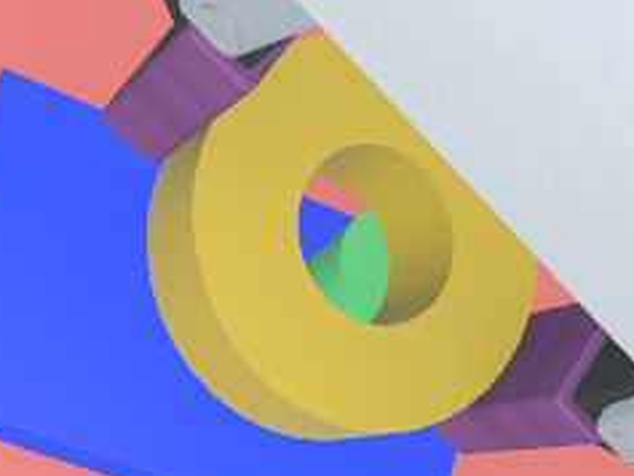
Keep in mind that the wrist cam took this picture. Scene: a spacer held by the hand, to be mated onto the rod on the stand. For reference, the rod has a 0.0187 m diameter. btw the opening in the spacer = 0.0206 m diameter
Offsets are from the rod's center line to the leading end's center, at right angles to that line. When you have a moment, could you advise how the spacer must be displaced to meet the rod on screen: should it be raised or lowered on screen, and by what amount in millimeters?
Raised, 5.1 mm

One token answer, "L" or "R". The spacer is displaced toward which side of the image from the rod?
L

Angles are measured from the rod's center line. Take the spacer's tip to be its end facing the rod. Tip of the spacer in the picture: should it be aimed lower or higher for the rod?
lower

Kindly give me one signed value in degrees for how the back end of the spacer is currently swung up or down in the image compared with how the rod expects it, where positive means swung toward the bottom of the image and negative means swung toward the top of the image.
+6.0°

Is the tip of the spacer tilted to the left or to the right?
The tip is tilted to the left.

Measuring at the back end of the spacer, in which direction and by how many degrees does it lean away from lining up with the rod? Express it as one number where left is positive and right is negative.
-7.6°
